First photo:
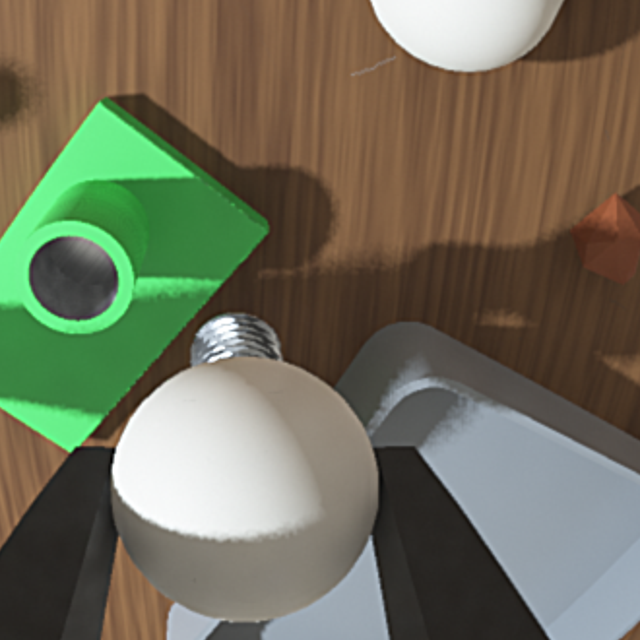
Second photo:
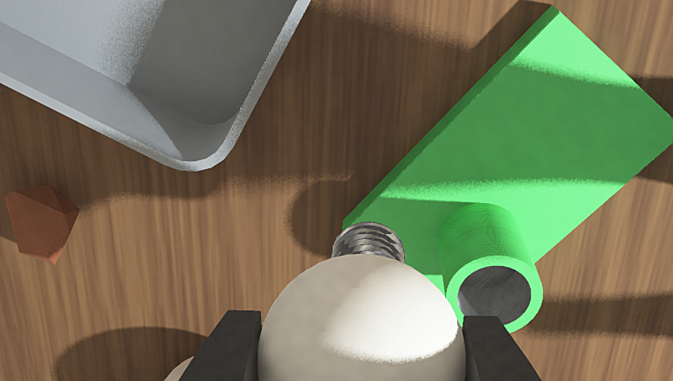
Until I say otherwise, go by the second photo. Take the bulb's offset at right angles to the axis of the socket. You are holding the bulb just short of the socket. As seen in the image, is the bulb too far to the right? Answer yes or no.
No
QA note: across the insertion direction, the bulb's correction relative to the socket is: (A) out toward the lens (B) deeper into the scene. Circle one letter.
B
